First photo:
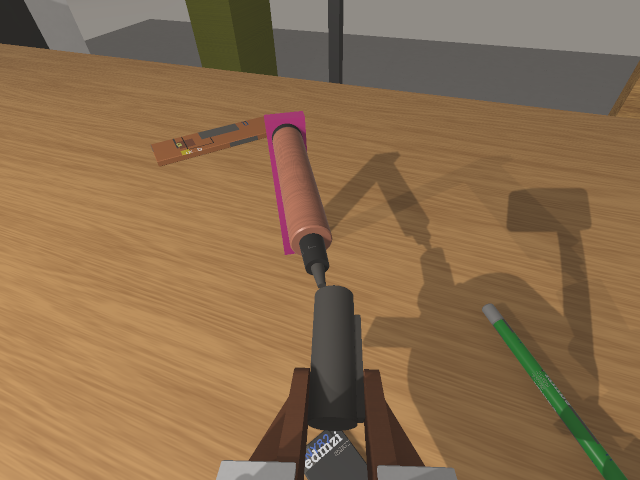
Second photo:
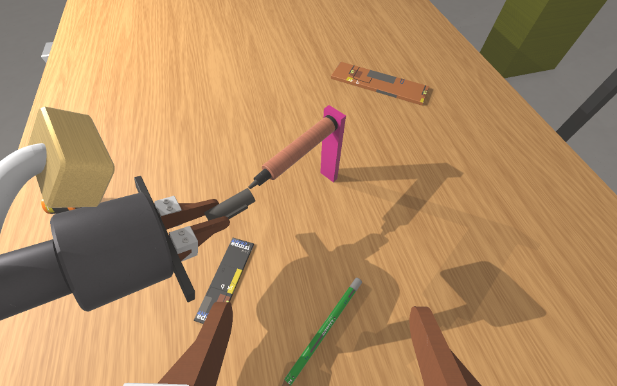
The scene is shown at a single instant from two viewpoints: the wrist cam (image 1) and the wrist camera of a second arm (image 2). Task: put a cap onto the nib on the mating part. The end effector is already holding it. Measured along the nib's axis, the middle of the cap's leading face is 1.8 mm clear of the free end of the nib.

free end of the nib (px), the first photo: (321, 286)
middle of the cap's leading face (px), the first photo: (334, 295)
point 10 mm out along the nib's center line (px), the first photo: (326, 307)
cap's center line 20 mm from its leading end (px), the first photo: (333, 344)
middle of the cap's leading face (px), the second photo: (251, 194)
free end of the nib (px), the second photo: (249, 187)
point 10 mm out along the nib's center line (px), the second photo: (241, 194)
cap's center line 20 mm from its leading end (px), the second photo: (233, 205)
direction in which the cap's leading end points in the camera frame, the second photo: [0.83, -0.50, 0.26]
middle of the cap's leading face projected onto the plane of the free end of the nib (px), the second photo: (253, 193)
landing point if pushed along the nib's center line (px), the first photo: (333, 292)
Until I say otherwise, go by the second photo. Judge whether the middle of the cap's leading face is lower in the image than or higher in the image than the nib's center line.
lower
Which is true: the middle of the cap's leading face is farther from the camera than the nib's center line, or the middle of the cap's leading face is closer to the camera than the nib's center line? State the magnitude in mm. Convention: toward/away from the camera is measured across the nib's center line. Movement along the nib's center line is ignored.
2 mm farther
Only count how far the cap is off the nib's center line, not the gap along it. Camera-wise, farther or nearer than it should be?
Farther
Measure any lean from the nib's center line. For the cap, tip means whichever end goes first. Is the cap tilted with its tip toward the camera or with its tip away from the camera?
It's tilted 9° with its tip toward the camera.
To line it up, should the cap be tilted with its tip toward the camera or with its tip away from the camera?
Tilt it 9° with its tip away from the camera.
